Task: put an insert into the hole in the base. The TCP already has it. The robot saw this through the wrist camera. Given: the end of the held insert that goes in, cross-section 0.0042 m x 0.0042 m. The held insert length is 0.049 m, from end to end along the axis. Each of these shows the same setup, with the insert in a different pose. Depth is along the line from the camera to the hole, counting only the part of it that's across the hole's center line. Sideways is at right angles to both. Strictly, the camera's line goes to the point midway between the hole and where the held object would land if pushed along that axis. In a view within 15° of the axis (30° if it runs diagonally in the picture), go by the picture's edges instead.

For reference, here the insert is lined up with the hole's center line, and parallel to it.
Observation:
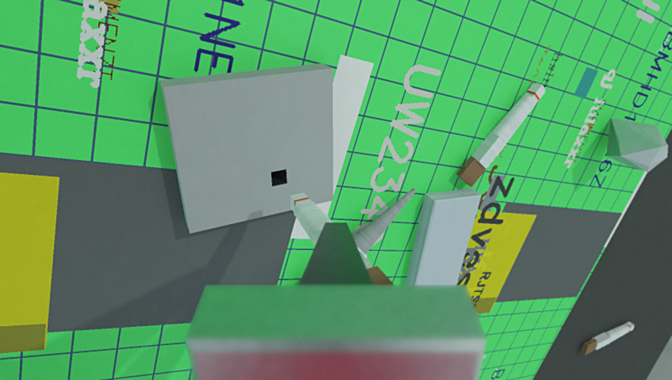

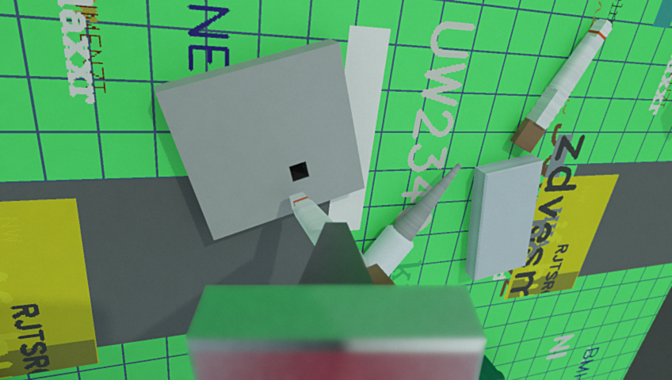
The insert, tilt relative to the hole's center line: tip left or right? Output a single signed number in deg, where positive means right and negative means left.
-5.0
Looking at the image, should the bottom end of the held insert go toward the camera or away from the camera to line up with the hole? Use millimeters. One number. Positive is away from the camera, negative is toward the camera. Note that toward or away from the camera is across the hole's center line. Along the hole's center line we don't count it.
-5
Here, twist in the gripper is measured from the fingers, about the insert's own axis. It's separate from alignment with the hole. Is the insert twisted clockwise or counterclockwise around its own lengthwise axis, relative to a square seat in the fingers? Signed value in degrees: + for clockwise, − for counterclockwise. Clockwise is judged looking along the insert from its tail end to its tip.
-8.1

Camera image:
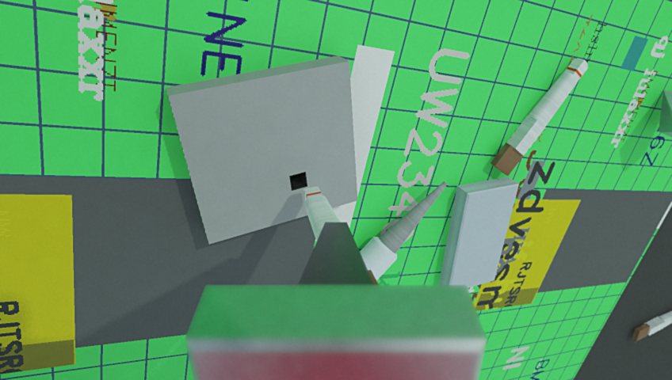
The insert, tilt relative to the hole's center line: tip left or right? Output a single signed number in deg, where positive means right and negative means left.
7.0
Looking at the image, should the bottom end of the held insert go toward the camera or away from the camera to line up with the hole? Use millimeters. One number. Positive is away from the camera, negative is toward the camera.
-2
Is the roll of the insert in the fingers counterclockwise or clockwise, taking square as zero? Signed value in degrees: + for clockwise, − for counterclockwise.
-4.2

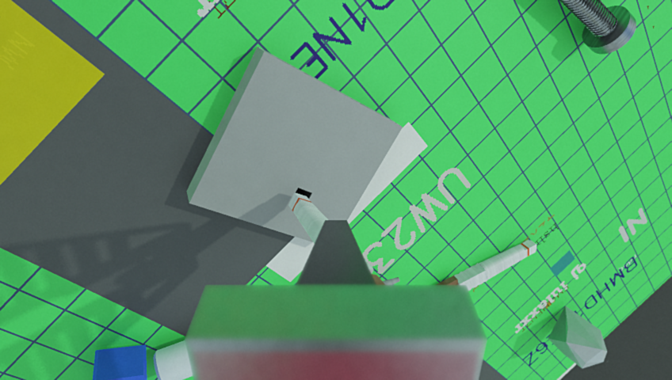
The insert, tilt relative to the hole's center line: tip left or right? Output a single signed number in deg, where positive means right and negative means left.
-3.1
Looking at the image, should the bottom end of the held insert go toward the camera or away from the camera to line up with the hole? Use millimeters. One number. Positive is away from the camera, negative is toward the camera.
3
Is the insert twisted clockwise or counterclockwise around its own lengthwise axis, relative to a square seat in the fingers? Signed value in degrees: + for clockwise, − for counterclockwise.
30.2

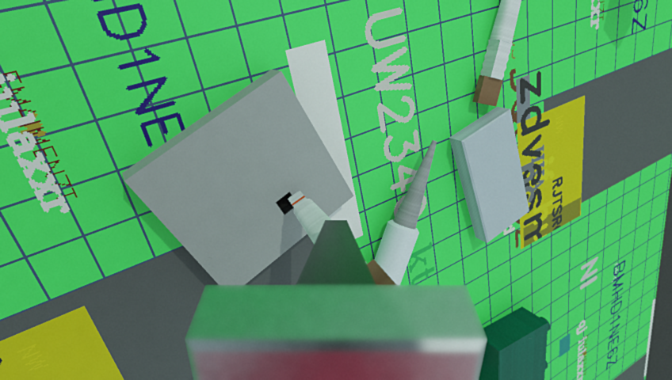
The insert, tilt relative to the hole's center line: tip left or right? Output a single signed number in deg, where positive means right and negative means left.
2.5
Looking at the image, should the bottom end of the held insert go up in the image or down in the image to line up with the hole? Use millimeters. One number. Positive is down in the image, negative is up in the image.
2
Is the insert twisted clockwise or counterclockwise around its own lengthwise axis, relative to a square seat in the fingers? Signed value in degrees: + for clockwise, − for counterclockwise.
-26.4

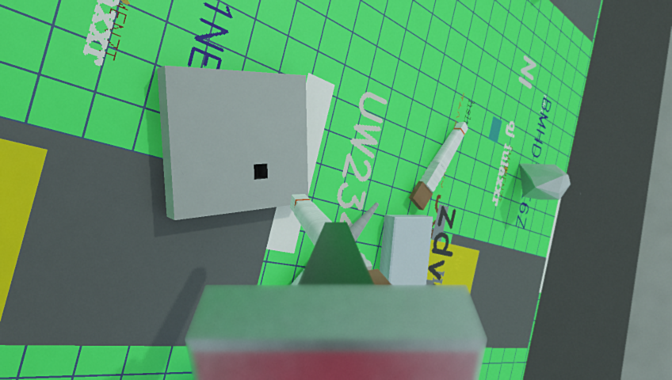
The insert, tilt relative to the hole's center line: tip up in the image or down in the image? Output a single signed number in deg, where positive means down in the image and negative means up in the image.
-20.6
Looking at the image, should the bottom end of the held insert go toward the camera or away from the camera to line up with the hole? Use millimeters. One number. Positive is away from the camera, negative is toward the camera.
1
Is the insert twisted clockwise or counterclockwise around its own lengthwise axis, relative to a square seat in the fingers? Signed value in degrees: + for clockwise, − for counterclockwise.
10.0
